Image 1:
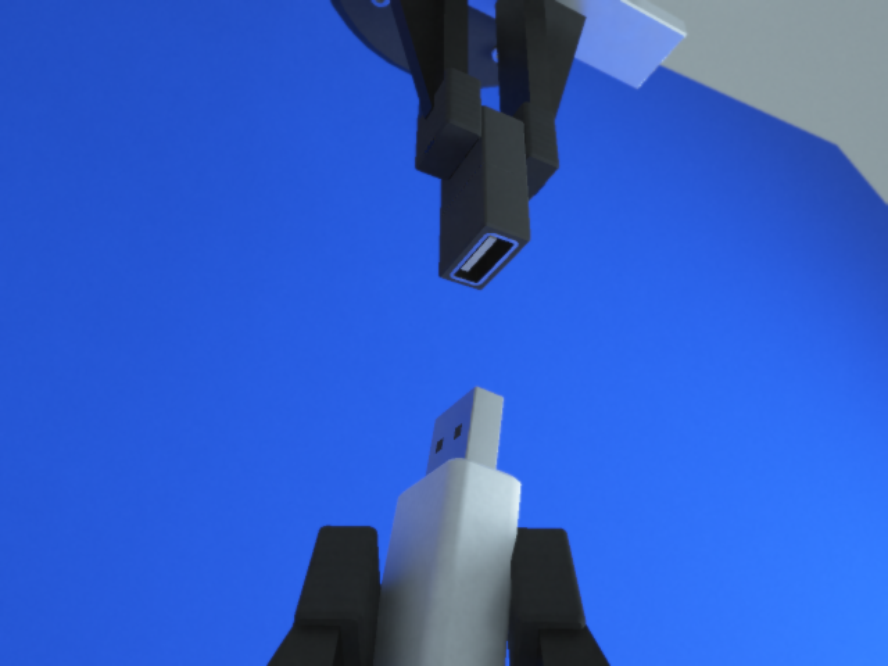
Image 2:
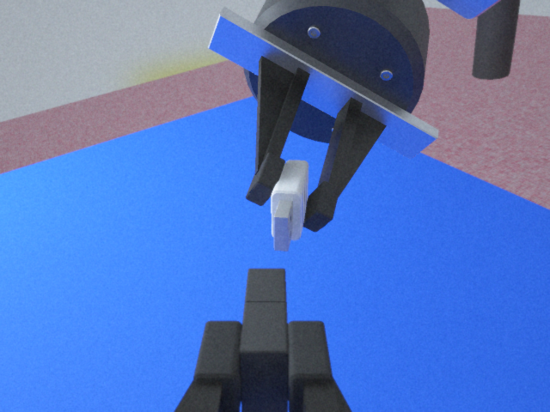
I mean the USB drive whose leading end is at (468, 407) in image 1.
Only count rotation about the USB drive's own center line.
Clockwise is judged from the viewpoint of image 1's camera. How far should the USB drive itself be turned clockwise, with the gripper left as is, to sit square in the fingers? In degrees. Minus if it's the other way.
-28.8
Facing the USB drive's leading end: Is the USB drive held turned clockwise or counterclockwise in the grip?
Counterclockwise
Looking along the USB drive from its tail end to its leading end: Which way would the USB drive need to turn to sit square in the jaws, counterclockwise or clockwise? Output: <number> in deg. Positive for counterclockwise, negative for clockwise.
28.8
